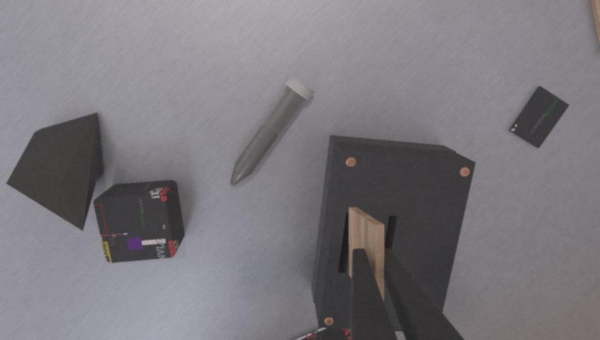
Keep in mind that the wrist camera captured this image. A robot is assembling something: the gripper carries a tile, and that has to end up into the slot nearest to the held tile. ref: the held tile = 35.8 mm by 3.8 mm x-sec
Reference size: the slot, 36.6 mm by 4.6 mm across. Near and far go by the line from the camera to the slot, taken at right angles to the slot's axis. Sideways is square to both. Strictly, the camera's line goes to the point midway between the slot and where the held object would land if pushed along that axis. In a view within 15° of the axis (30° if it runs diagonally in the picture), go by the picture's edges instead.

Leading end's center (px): (352, 241)
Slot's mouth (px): (346, 243)
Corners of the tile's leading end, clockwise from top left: (348, 207), (355, 206), (356, 274), (349, 275)
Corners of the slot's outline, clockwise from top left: (346, 212), (354, 213), (345, 273), (337, 272)
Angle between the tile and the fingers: 13.5°
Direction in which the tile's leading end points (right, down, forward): [-0.14, -0.09, 0.99]
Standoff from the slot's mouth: 13.8 mm
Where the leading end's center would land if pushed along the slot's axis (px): (347, 230)
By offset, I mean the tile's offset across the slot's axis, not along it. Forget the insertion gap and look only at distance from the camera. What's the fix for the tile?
Move it away from the camera.
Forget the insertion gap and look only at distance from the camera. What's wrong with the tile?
Too close to the camera.
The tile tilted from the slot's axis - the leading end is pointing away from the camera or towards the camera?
Away
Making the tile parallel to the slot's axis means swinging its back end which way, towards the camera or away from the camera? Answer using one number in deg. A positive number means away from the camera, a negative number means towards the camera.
+7.4
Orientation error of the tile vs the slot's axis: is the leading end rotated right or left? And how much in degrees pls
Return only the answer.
Left, 8.3°
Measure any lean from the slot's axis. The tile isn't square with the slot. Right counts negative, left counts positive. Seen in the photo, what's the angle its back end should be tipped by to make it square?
8.3°
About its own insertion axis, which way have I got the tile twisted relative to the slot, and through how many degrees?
Counterclockwise, through 5.9 degrees.
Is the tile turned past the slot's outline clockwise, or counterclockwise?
counterclockwise
